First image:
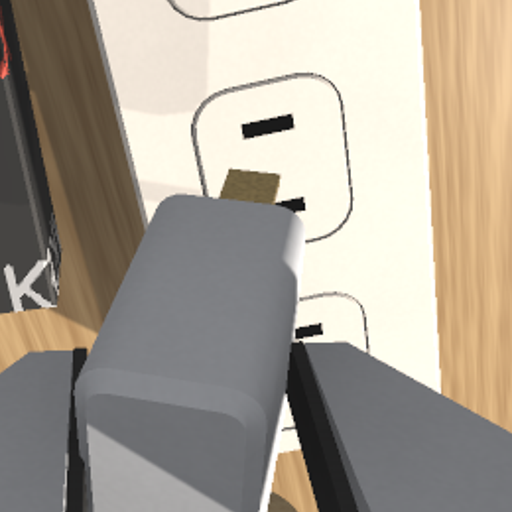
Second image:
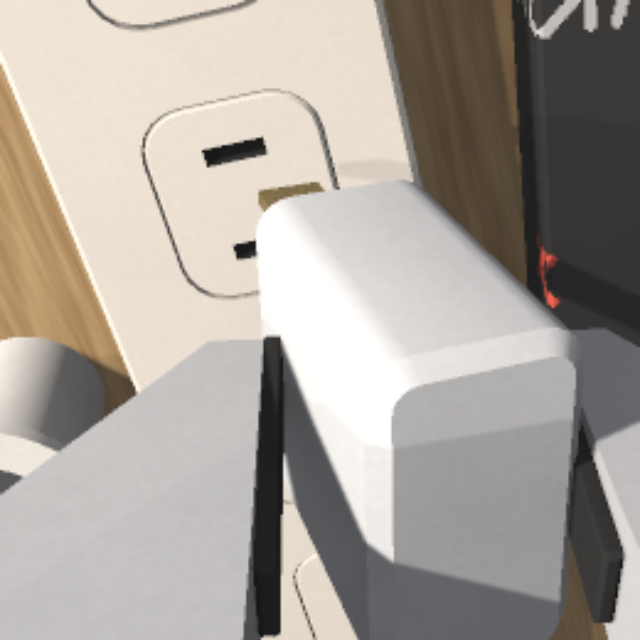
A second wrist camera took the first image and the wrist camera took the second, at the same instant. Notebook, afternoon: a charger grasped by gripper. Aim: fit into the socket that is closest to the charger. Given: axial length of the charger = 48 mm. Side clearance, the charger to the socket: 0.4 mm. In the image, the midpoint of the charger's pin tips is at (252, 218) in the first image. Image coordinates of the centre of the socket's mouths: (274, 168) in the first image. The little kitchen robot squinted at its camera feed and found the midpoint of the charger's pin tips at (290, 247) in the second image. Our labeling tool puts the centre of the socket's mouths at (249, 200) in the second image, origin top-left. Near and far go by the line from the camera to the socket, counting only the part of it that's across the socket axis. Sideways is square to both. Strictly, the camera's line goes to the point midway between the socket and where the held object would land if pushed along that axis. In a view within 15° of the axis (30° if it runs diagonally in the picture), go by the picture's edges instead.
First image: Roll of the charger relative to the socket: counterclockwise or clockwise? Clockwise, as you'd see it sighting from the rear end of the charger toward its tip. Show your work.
Across its tip, its midline runs from (227, 215) to (276, 221)
Matched to the socket, that would run from (228, 220) to (276, 217)
So it's rolled about 12° clockwise
Final answer: clockwise

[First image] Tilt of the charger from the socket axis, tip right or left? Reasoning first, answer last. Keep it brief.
Tip at (252, 218)
30 mm back along its center line: (205, 374)
If it were straight, that would be at (294, 358)
The difference has a component of 90.3 px left
At about 9.97 px/mm, that's 90.3 / 9.97 = 9.1 mm
Its rear end leans asin(9.1 / 30) = 18° that way, so its tip points right
Final answer: right
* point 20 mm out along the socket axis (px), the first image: (301, 237)
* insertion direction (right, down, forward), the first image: [-0.05, -0.53, 0.85]
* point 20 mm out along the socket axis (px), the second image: (242, 297)
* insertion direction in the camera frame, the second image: [-0.05, -0.53, 0.85]
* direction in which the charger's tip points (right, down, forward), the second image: [-0.33, -0.42, 0.85]
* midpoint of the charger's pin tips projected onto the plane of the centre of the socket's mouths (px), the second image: (291, 190)
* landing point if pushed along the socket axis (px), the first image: (239, 177)

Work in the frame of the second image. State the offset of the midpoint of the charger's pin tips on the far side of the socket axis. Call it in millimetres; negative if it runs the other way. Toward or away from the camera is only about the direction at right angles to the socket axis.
-1.6

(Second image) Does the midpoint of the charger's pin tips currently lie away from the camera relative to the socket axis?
no

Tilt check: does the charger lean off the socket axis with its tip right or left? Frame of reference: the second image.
left

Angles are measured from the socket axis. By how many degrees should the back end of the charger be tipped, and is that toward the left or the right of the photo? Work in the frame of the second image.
16°, toward the left.
